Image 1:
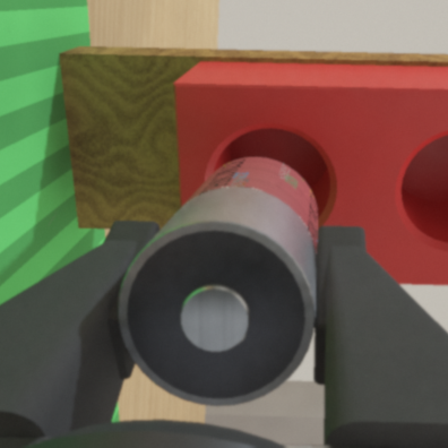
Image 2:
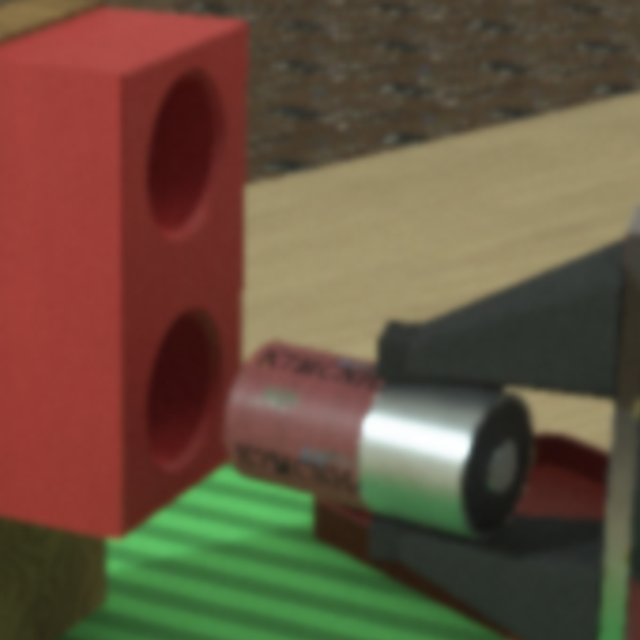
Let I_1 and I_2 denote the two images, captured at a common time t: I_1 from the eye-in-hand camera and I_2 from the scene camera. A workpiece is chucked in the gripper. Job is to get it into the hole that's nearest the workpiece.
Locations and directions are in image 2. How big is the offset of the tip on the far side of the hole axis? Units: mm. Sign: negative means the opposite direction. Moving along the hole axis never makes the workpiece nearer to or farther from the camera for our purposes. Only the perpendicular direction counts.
1.7
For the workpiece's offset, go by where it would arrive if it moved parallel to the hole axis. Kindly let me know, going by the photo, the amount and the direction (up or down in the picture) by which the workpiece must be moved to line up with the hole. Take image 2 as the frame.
Up, 1.6 mm
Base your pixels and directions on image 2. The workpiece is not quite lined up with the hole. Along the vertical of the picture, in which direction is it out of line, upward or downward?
Downward
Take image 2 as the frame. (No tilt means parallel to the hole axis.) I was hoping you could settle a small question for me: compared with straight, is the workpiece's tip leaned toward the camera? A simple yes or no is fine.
No
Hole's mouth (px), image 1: [270, 187]
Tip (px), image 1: [256, 217]
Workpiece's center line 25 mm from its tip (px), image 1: [244, 247]
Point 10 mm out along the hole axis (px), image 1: [267, 200]
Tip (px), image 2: [263, 410]
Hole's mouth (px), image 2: [185, 389]
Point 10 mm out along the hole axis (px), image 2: [223, 396]
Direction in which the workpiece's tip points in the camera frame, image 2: [-0.76, -0.20, 0.62]
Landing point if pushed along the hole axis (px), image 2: [186, 396]
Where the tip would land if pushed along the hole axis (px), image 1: [263, 190]
